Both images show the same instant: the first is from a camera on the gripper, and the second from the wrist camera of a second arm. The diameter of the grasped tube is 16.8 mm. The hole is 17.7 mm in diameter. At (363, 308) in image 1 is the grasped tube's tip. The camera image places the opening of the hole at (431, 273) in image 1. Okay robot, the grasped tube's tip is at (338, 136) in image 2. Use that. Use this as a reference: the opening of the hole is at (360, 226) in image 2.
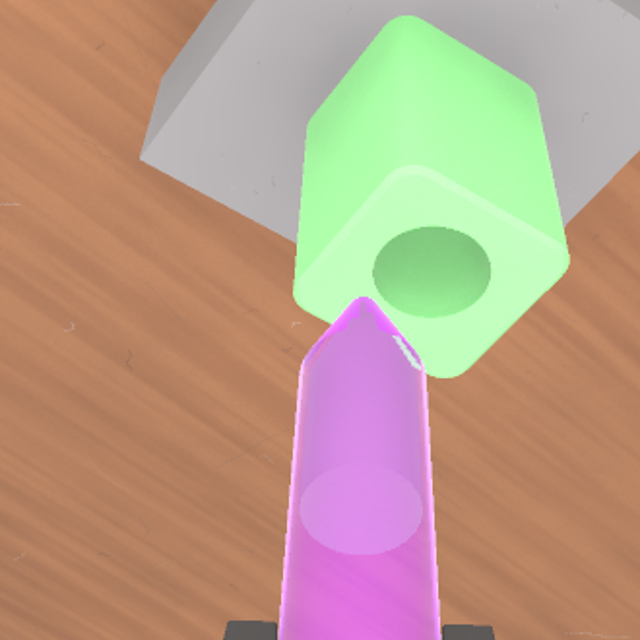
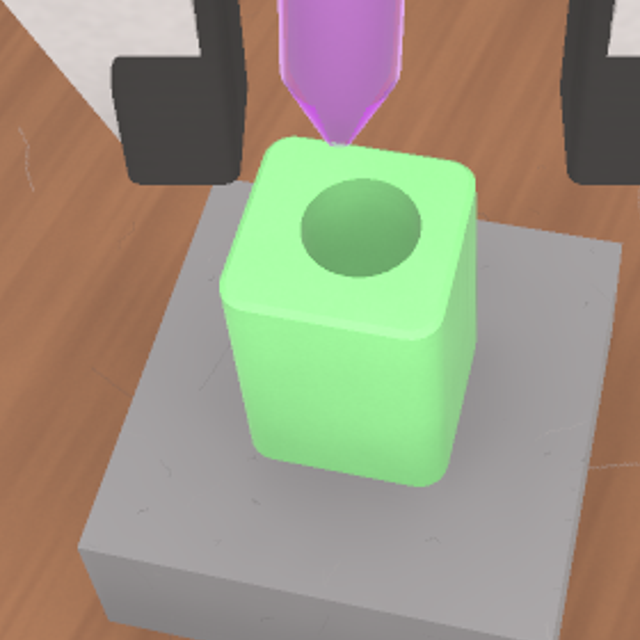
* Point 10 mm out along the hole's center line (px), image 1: (434, 319)
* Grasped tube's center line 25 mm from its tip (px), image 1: (362, 432)
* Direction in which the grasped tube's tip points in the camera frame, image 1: [0.02, -0.44, 0.90]
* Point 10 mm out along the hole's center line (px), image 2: (356, 185)
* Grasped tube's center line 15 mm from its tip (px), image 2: (340, 66)
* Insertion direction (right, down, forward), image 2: [0.04, 0.63, 0.77]
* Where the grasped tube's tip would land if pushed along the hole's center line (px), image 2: (342, 173)
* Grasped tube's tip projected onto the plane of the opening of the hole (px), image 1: (364, 267)
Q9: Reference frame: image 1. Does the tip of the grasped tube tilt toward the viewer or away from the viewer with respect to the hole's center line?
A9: Away
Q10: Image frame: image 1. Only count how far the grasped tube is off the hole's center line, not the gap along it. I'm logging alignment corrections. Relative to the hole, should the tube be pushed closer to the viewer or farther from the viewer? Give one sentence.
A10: It should be pushed farther from the viewer.
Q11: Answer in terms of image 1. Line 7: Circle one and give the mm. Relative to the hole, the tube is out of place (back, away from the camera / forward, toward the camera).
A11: Forward, toward the camera, 1 mm
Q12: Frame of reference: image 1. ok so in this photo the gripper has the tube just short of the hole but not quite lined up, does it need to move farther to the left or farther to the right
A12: farther to the right
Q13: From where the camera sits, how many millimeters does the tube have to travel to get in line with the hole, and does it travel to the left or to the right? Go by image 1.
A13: 10 mm, to the right
